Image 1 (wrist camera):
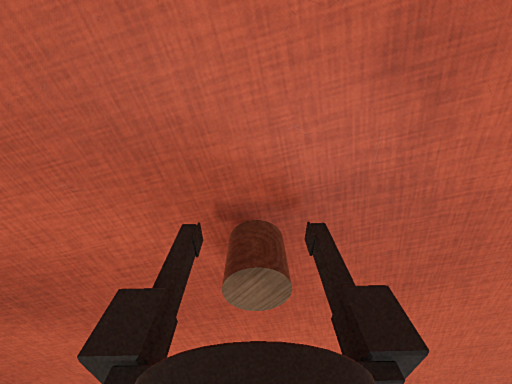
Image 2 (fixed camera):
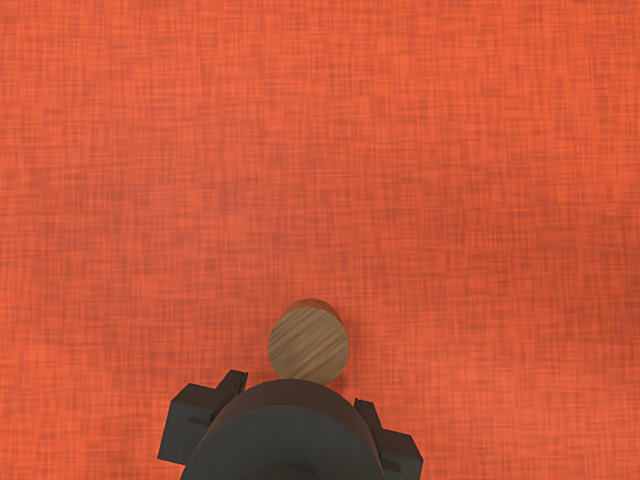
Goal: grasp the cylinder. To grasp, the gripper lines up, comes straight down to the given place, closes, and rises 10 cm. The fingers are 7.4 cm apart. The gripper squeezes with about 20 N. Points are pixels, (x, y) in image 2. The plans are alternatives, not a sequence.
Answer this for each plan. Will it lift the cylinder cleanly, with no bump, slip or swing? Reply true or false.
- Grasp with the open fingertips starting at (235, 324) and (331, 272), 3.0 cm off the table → false
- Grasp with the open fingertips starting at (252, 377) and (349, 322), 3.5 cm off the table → true
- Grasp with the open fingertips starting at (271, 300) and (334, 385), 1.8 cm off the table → true
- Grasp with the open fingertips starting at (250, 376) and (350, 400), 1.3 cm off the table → false
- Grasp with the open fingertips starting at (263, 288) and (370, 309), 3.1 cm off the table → false
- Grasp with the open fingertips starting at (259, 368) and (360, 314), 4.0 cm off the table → true
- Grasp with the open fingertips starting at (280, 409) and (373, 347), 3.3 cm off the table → false
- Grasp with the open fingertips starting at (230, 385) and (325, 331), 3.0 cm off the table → false
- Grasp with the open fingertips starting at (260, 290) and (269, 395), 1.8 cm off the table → false
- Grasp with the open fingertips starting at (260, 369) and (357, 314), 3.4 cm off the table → true
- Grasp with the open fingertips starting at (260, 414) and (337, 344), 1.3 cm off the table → false
